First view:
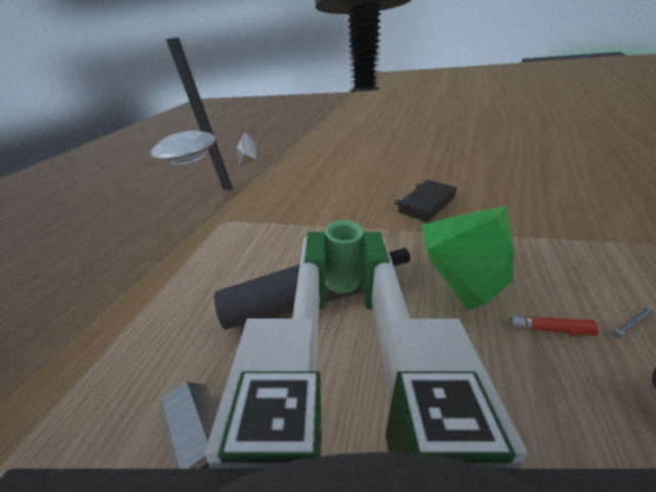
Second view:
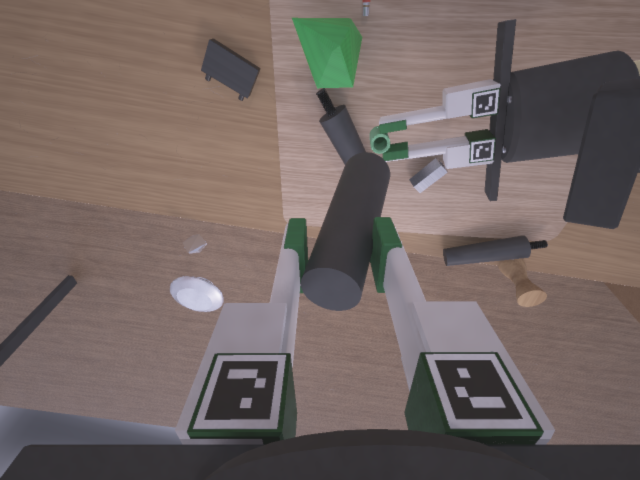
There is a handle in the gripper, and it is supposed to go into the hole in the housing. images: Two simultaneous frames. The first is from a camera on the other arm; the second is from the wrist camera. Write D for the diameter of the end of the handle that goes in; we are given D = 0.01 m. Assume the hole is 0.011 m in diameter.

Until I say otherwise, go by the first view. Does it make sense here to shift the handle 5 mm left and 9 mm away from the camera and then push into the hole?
Not yet. That move goes the wrong way. Tilt the handle's tail end 5 degrees right and 10 degrees toward the camera, pivoting on its tip. Move the handle 5 mm left and 9 mm toward the camera. Then guide it straight in.
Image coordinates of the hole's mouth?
(344, 230)
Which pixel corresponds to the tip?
(364, 91)
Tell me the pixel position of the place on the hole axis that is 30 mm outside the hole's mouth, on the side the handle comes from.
(347, 158)
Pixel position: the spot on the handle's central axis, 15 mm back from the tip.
(364, 34)
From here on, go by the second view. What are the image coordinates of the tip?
(371, 159)
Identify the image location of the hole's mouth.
(380, 144)
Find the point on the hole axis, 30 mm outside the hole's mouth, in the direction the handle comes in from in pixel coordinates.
(383, 155)
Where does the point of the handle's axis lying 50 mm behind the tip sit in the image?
(359, 198)
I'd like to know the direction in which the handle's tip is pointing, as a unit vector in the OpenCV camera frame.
[0.26, -0.62, 0.74]
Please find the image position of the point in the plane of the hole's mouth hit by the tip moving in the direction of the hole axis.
(368, 139)
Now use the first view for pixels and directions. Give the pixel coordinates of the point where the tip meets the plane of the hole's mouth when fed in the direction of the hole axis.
(355, 218)
